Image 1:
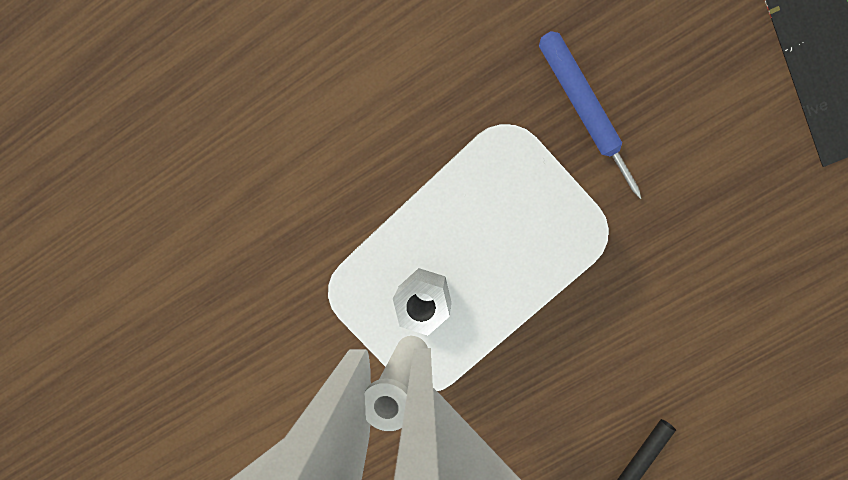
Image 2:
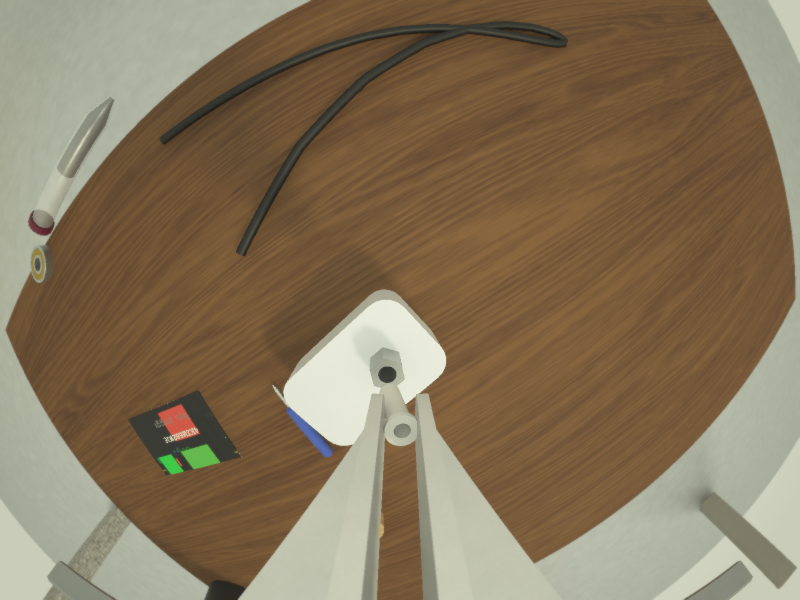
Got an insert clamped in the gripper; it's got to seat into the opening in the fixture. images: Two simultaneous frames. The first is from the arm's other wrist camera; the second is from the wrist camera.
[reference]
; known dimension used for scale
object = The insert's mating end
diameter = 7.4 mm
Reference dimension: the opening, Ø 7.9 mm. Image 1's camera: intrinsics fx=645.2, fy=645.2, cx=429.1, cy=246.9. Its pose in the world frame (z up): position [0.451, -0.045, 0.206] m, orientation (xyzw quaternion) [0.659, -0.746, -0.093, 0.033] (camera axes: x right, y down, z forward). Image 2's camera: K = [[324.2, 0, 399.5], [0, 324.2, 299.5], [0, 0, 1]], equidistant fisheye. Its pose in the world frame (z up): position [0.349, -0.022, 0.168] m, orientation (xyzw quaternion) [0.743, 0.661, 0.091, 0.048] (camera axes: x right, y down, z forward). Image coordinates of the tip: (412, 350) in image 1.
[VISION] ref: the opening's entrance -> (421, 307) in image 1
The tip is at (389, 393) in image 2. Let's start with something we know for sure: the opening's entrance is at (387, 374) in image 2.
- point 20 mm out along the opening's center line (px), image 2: (389, 396)
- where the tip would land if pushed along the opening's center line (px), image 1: (421, 320)

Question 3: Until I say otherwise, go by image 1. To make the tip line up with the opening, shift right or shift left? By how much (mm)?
1.1 mm left

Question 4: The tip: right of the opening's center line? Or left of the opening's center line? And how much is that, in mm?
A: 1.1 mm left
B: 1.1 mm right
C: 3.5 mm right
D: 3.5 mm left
B

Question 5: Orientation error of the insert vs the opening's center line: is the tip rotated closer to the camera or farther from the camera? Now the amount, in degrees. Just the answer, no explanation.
5 degrees closer
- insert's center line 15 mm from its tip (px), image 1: (398, 380)

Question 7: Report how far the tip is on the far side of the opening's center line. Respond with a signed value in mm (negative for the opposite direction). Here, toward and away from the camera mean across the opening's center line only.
3.3

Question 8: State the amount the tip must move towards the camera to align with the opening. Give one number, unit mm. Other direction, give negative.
3.3
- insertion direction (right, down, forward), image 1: [0.07, -0.18, 0.98]
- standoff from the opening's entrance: 24.0 mm
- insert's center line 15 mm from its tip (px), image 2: (395, 412)
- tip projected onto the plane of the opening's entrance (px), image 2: (387, 367)

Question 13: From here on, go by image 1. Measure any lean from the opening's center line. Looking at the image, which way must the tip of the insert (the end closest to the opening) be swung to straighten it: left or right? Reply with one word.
left

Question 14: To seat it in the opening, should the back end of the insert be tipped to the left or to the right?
right
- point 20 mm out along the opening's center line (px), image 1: (413, 330)
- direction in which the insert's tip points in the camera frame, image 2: [-0.16, -0.12, 0.98]
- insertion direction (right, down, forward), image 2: [-0.07, -0.19, 0.98]
